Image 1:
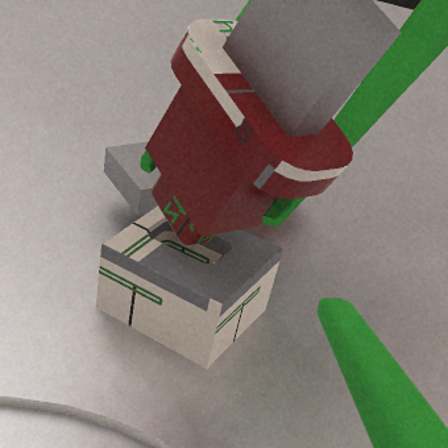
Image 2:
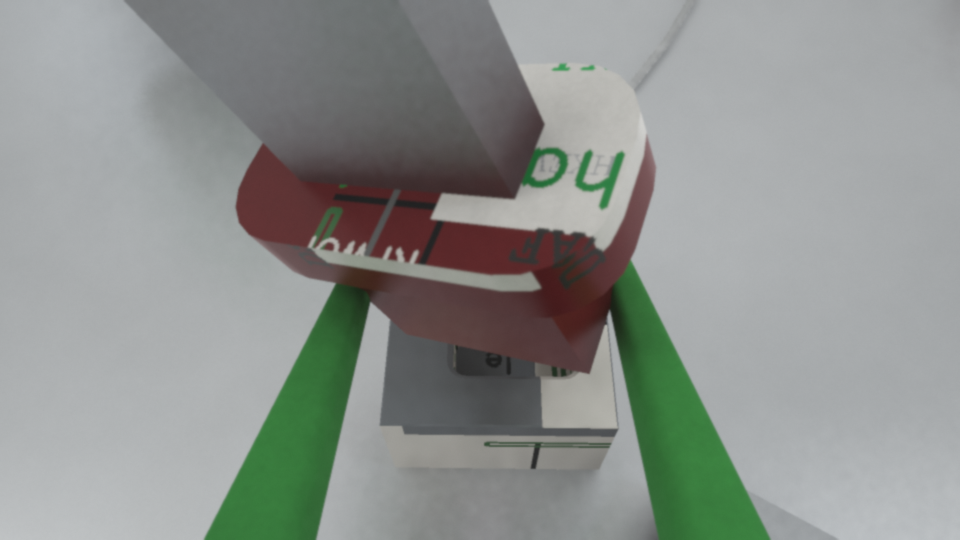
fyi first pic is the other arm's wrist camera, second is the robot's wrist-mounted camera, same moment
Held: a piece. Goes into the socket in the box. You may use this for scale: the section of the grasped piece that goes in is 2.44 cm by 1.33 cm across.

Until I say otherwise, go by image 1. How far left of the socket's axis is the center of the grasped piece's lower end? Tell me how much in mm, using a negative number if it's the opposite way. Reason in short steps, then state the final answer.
Bottom at x=180, y=215, socket at x=188, y=239
Gap along the axis ≈ 7.2 mm
Pushed straight in, it lands at x=177, y=234
Its miss has a component of 11.7 px left
Scale that way ≈ 3.08 px/mm
Offset = 11.7 / 3.08 = 3.8 mm
Answer: +3.8
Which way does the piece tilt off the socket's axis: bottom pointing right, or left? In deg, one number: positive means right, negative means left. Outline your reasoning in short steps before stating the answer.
Bottom at x=180, y=215
50 mm back along its center line: x=265, y=95
If it were straight, that would be at x=207, y=63
The difference has a component of 62.3 px right
At about 3.71 px/mm, that's 62.3 / 3.71 = 16.8 mm
Its top leans asin(16.8 / 50) = 20° that way, so its bottom points left
Answer: -20
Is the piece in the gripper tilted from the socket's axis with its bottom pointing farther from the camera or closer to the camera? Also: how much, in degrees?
Farther, 10 degrees
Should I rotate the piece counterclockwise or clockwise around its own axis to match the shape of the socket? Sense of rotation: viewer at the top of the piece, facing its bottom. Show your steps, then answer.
Across its bottom, its midline runs from x=164, y=188 to x=198, y=243
Matched to the socket, that would run from x=155, y=191 to x=207, y=240
So it's rolled about 21° clockwise
Answer: Counterclockwise
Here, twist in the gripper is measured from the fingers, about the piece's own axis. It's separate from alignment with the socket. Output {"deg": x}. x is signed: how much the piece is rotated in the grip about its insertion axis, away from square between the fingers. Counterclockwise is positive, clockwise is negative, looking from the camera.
{"deg": -21}
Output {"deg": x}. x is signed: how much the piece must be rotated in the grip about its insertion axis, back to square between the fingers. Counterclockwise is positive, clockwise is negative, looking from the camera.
{"deg": 21}
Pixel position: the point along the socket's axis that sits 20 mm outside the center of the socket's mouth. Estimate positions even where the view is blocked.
x=198, y=185
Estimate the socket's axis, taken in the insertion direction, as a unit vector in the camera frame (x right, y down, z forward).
[-0.05, 0.75, 0.65]
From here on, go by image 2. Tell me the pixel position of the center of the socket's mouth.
x=514, y=342
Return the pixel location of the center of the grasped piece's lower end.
x=538, y=326
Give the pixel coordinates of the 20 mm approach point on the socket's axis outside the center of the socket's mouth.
x=518, y=291
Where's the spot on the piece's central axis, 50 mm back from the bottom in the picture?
x=420, y=164
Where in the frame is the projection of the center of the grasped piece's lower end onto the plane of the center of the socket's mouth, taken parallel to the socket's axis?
x=535, y=343
